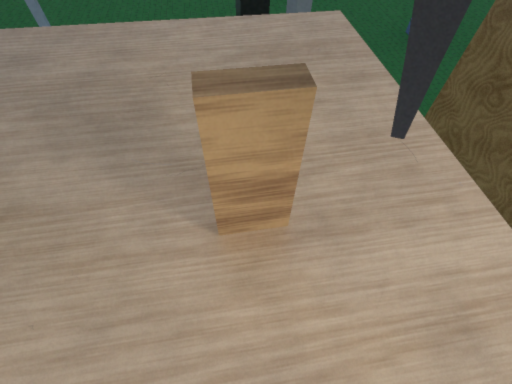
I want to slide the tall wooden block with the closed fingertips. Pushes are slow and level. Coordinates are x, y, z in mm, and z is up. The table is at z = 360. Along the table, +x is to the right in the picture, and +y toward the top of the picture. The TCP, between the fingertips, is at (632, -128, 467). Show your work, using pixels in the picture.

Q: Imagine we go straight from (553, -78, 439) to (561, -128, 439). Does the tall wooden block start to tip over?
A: Center of mass: (252, 169)
Path: (244, 111) to (256, 166)
The push is 79 mm up, and the edge of the base is 10 mm past the center of mass.
Tipping takes table friction over about 0.1, and most tables have more.
Answer: Yes
